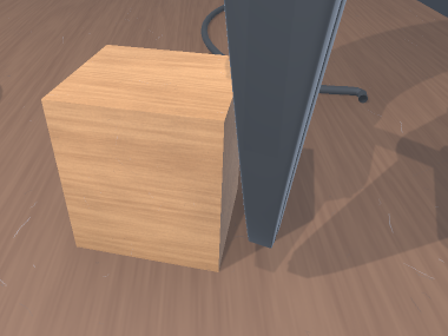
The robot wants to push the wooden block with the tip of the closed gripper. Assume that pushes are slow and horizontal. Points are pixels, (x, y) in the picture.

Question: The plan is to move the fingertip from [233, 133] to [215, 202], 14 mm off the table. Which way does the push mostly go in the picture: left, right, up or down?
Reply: down

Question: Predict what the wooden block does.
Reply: It slides, and turns clockwise by about 45° (seen from above).
